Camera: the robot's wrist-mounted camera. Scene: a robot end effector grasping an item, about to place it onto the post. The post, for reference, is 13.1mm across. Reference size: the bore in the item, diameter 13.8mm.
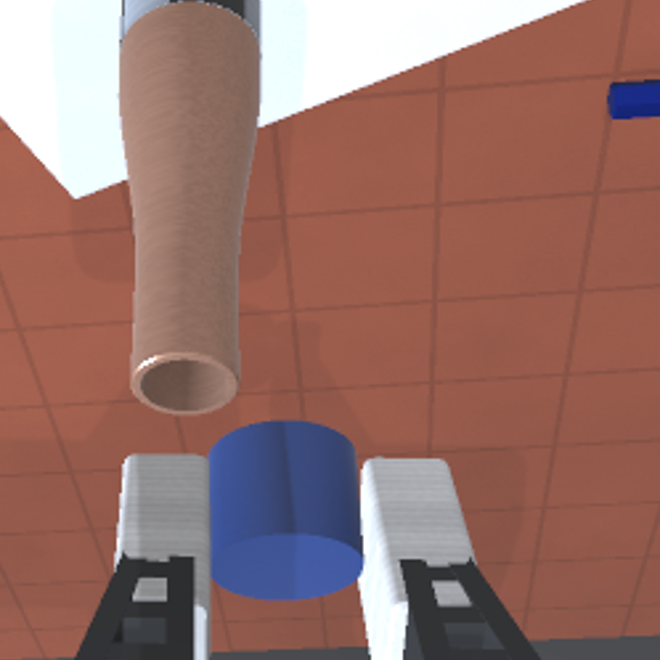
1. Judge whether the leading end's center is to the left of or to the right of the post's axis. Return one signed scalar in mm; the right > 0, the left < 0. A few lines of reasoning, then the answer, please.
Leading end at (281, 457), post at (185, 386)
Gap along the axis ≈ 7.6 mm
Pushed straight on, it lands at (280, 404)
Its miss has a component of 95.0 px to the right
Scale that way ≈ 8.29 px/mm
Offset = 95.0 / 8.29 = 11.5 mm
So: 11.5
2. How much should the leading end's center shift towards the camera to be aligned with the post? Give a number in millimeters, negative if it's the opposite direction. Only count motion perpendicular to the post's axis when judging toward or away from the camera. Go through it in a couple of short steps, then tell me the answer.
Leading end at (281, 457), post at (185, 386)
Gap along the axis ≈ 7.6 mm
Pushed straight on, it lands at (280, 404)
Its miss has a component of 19.2 px further from the camera
Scale that way ≈ 4.73 px/mm
Offset = 19.2 / 4.73 = 4.1 mm
So: 4.1
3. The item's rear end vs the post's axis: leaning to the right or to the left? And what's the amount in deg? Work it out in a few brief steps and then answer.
Leading end at (281, 457)
10 mm back along its center line: (284, 532)
If it were straight, that would be at (283, 530)
The difference has a component of 1.1 px to the right
At about 8.72 px/mm, that's 1.1 / 8.72 = 0.1 mm
Its rear end leans asin(0.1 / 10) = 1° that way, so its leading end points to the left
So: right, 1°
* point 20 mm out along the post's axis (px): (182, 532)
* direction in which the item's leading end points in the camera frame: [0.01, -0.86, 0.52]
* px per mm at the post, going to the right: 8.3
